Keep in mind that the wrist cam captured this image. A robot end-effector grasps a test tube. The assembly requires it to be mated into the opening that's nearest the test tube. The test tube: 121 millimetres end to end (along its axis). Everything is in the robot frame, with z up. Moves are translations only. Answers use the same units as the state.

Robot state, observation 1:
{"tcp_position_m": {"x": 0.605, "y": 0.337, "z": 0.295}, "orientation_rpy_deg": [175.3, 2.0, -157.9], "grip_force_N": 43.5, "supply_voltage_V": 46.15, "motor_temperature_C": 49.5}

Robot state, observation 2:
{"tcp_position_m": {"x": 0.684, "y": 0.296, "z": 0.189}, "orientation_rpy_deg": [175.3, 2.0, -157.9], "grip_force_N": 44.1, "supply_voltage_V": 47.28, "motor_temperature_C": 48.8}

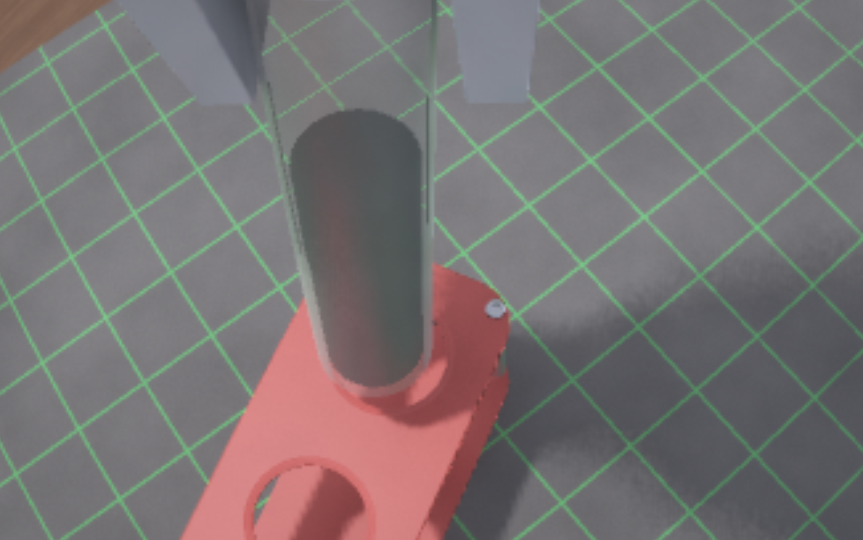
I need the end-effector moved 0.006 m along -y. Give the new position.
{"x": 0.684, "y": 0.290, "z": 0.189}
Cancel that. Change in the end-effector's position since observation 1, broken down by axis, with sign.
{"x": 0.079, "y": -0.041, "z": -0.106}
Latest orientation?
[175.3, 2.0, -157.9]
